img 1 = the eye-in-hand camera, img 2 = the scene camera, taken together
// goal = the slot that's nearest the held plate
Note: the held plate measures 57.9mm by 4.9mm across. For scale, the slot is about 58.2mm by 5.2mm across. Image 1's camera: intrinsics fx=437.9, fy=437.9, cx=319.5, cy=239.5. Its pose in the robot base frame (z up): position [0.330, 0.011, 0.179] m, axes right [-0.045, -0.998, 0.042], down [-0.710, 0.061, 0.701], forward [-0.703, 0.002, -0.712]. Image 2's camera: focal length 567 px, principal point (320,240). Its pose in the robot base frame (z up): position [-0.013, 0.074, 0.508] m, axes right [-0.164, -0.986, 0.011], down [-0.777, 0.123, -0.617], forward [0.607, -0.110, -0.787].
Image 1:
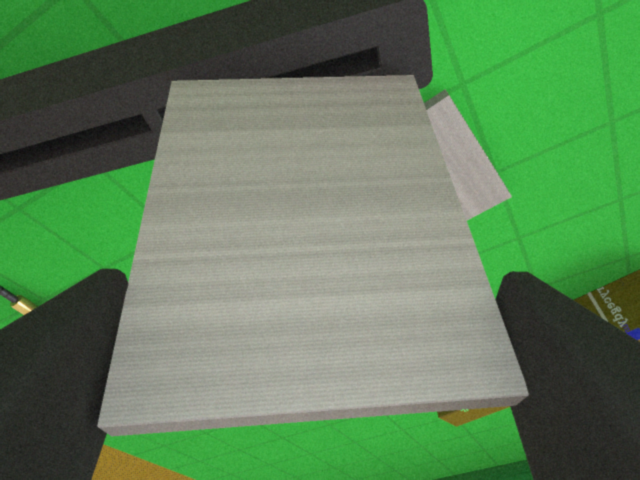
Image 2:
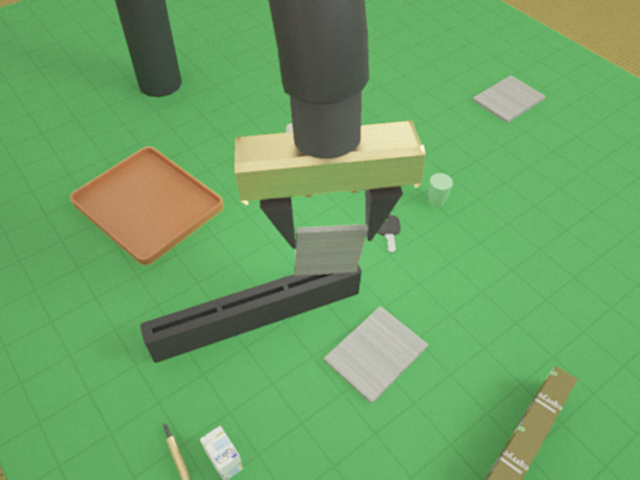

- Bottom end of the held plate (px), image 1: (295,86)
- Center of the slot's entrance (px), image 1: (265,89)
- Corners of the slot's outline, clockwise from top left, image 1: (155,110), (376,47), (380,68), (166,127)
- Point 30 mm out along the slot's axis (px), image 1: (258,157)
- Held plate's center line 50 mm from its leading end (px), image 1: (307,253)
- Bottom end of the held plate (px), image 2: (325,271)
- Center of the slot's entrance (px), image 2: (317,276)
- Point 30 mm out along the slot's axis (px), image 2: (317,257)
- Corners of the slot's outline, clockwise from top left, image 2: (287,284), (345,265), (347,269), (288,288)
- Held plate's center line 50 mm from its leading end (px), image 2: (329,245)
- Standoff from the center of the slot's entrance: 4 mm
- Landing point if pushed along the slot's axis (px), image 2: (325,273)
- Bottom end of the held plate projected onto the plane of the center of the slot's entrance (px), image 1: (295,80)
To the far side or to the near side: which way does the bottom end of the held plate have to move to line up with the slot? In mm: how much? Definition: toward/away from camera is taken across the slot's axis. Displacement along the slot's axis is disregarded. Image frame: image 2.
Near side, 3 mm
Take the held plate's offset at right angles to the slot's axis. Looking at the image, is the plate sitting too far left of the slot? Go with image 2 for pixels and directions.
No
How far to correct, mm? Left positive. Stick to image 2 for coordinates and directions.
7 mm
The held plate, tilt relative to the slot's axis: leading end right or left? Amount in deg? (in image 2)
Left, 3 degrees
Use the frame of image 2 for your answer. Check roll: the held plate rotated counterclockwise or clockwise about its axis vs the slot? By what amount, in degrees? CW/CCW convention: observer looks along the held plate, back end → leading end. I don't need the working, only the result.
Clockwise, 16 degrees
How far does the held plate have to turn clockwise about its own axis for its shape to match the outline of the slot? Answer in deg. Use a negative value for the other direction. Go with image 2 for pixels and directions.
-16
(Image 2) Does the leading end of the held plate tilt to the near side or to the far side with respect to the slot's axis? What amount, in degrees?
Far side, 8 degrees
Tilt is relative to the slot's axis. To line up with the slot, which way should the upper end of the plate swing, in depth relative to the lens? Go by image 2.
Away from the lens
